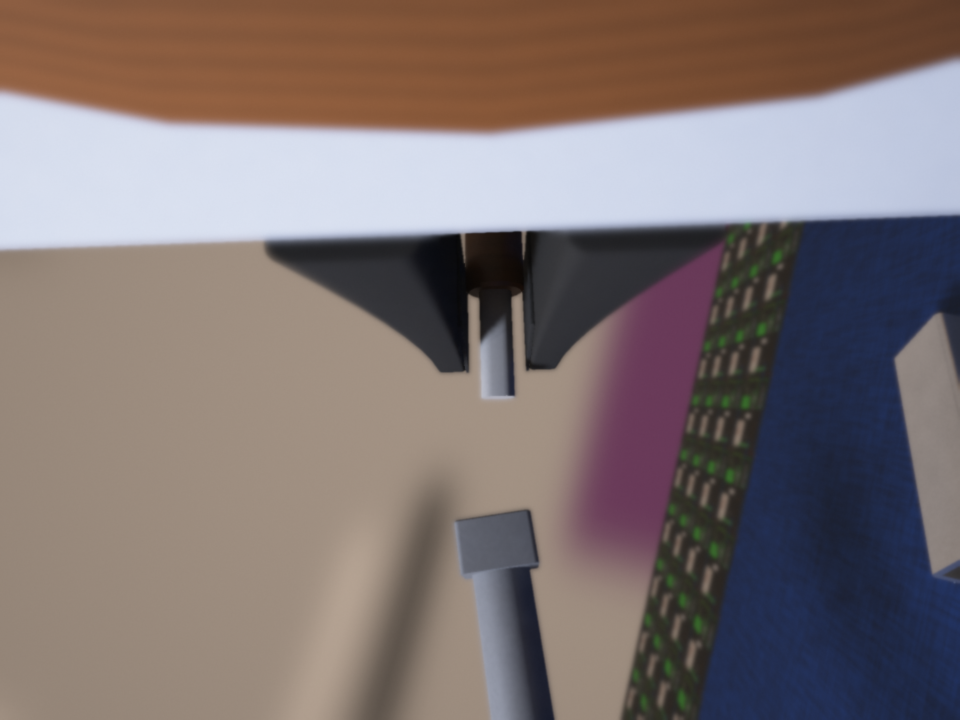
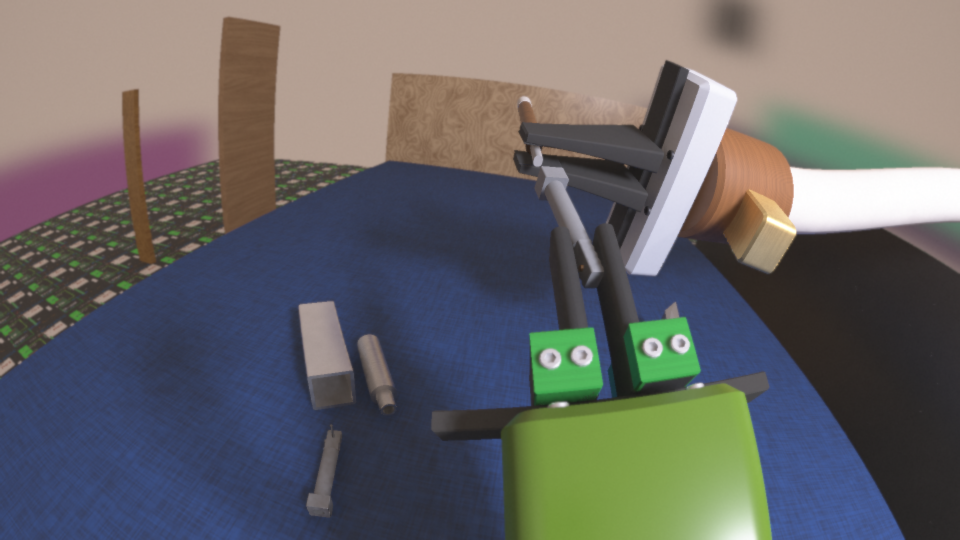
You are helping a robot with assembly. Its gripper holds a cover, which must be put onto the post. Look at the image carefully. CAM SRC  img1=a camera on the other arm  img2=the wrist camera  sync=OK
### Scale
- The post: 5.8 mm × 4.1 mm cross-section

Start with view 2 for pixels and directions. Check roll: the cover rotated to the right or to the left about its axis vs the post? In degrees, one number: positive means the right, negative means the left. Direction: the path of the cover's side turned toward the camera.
-1

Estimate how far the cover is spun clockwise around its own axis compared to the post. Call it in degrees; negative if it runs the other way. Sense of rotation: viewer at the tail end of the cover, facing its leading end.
-1

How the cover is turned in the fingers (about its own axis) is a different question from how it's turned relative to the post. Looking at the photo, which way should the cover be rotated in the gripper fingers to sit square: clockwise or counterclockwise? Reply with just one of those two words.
counterclockwise

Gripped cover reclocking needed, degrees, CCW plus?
+15°

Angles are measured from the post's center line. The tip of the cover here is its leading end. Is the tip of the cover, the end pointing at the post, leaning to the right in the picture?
No

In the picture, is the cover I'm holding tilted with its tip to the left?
Yes

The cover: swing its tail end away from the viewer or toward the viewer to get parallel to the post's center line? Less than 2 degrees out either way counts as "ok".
toward

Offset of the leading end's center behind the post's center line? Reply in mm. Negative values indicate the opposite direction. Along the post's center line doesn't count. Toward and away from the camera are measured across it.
-0.2
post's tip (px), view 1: [498, 397]
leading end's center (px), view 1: [493, 519]
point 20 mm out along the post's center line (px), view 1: [502, 519]
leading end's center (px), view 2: [548, 178]
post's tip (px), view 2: [538, 161]
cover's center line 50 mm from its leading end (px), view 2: [587, 264]
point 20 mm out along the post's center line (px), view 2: [542, 180]
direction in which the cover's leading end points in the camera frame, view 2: [-0.15, -0.74, 0.66]
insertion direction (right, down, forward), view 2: [0.03, -0.64, 0.77]
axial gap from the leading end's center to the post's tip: 19.9 mm
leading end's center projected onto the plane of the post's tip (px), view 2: [543, 159]
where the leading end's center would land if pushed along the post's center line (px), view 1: [489, 395]

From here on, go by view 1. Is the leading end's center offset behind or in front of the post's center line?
in front

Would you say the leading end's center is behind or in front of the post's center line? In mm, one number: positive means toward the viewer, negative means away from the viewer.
2.3
